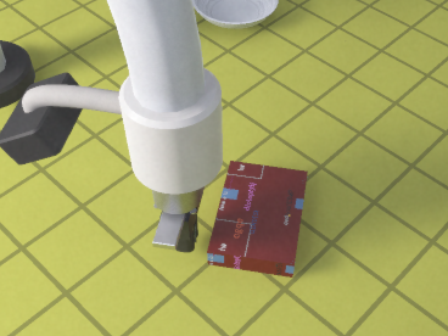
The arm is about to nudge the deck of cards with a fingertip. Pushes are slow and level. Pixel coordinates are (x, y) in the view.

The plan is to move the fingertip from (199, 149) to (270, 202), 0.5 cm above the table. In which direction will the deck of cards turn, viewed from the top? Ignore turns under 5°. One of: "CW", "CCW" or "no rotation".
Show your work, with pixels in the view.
In the view, it goes mostly right.
The center of mass is at (259, 216).
The push's line passes above the center of mass.
Pushing right, above the center of mass, turns it clockwise.
Answer: CW
